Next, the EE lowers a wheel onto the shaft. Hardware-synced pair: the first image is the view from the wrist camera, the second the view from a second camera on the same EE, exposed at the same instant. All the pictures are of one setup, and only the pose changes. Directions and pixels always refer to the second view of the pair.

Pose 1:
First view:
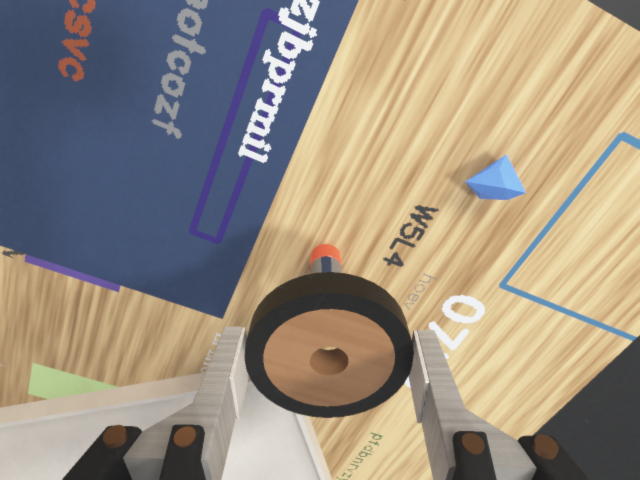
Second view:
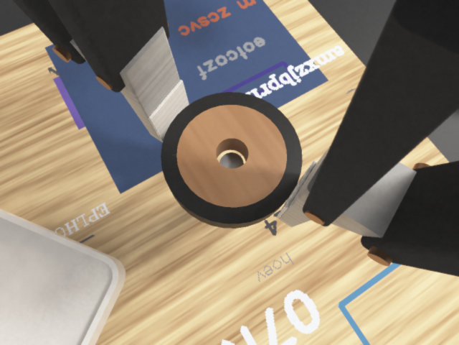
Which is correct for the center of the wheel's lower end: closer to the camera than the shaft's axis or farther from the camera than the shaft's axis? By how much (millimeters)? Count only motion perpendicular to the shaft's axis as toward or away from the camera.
0.7 mm closer
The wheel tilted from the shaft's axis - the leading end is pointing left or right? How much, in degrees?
0°
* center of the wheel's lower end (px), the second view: (230, 163)
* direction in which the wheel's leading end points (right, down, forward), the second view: [-0.04, 0.32, 0.95]

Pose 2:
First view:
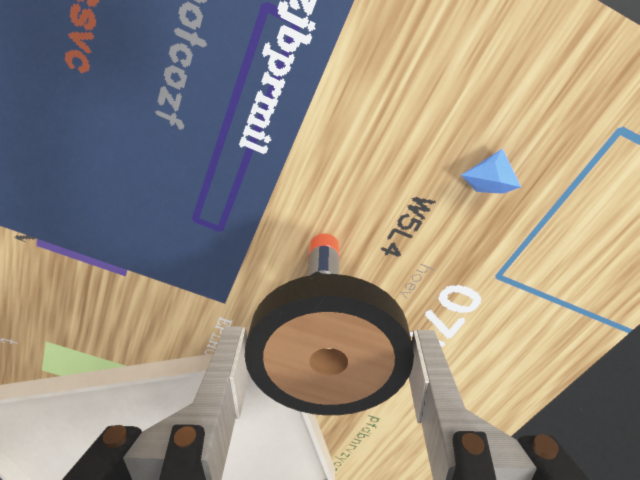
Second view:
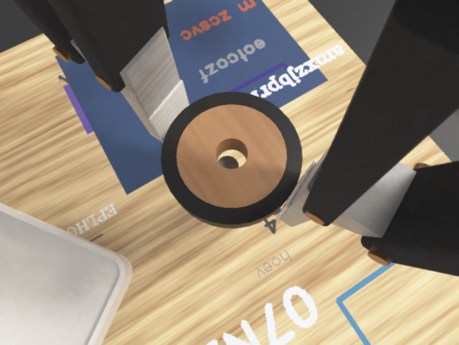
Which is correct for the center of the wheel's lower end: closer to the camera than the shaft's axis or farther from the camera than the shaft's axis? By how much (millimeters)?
1.5 mm closer
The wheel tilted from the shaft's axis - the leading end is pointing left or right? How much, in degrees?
0°
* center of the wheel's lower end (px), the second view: (231, 163)
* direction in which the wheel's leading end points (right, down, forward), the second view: [0.01, 0.30, 0.95]

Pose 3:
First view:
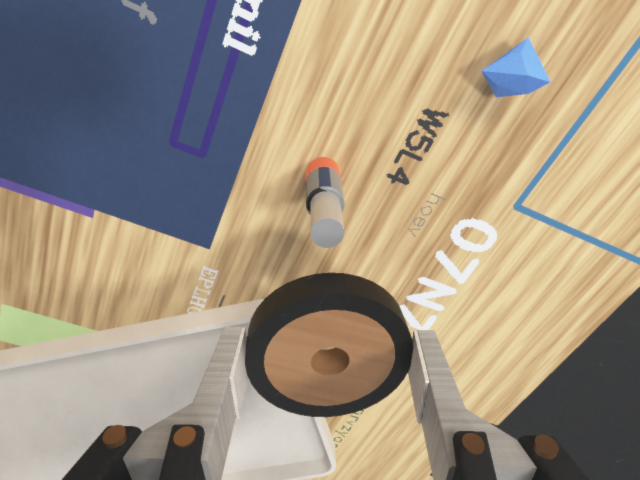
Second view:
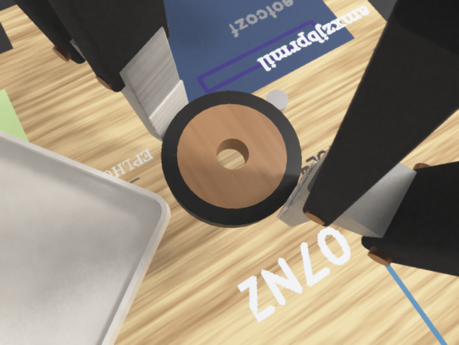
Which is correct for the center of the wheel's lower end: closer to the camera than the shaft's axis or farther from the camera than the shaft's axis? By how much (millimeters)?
32.8 mm closer
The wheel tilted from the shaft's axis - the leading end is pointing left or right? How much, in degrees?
3° left
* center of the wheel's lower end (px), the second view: (230, 163)
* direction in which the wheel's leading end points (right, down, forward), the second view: [-0.08, 0.27, 0.96]

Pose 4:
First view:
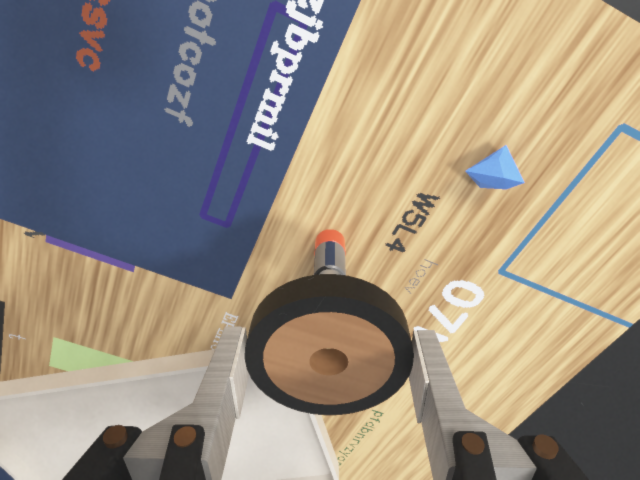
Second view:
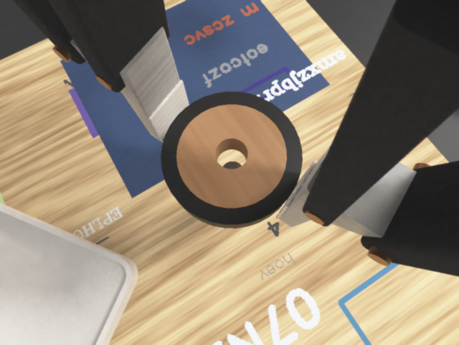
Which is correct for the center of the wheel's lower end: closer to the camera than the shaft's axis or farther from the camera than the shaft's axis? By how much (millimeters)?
0.2 mm closer
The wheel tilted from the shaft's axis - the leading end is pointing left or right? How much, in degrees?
0°
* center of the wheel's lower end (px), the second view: (231, 163)
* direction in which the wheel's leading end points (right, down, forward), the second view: [0.01, 0.30, 0.96]

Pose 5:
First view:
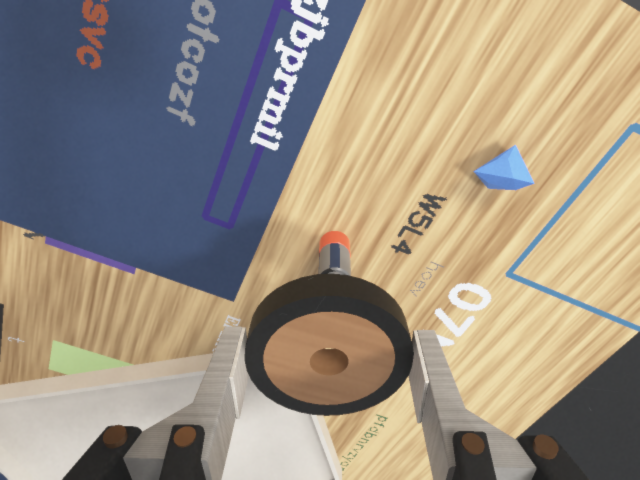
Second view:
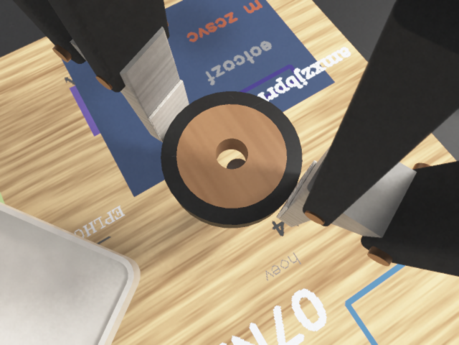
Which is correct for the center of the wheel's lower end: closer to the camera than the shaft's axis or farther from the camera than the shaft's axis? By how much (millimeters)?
0.3 mm closer
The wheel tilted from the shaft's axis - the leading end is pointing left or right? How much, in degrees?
1° left
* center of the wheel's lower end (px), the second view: (231, 163)
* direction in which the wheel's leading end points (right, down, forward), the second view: [-0.01, 0.29, 0.96]
